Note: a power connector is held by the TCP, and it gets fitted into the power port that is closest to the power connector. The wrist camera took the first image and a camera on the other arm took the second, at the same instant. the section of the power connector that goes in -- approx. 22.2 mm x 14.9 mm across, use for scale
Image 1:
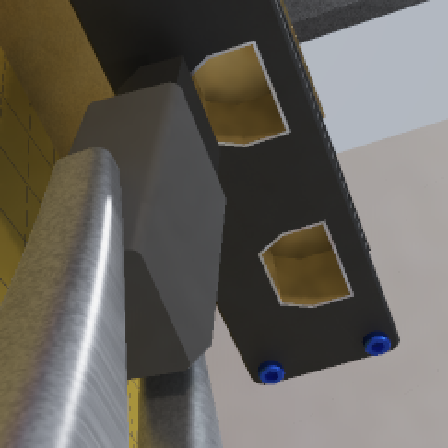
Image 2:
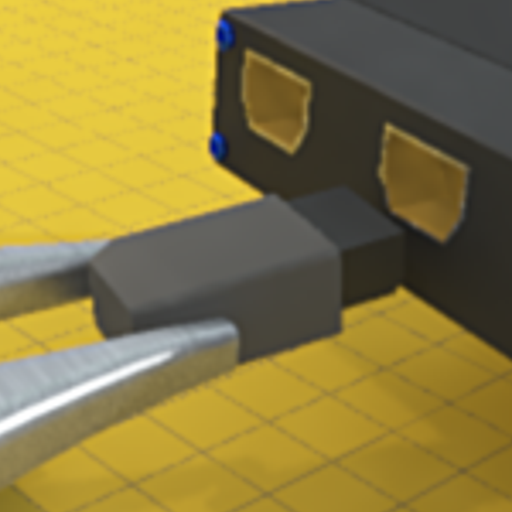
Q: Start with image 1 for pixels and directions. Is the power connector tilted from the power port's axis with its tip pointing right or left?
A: Right
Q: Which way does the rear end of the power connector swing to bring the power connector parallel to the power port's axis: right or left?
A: Right
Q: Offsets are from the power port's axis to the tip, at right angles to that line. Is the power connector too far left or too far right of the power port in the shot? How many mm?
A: Left, 13.8 mm
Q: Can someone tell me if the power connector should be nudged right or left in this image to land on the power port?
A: It should be nudged right.
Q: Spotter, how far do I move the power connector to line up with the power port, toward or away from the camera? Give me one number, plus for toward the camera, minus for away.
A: -2.6 mm
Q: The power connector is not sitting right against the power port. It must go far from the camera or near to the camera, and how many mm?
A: Far from the camera, by 2.6 mm.
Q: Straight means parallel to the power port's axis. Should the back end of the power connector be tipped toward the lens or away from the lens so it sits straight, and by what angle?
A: Away from the lens, 5°
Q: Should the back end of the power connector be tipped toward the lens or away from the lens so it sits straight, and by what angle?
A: Away from the lens, 5°
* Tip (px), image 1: [167, 111]
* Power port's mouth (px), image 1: [234, 100]
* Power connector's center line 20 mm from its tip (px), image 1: [152, 171]
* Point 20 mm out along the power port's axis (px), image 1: [246, 163]
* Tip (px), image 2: [375, 242]
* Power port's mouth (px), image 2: [421, 187]
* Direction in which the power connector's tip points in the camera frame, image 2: [0.91, -0.24, 0.35]
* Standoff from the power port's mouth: 4.8 mm
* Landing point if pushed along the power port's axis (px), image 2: [394, 237]
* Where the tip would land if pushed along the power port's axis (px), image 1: [166, 97]
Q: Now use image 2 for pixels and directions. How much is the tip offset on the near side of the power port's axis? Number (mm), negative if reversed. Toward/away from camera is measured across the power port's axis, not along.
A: -11.3
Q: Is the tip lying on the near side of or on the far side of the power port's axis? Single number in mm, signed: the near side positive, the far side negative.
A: -11.3
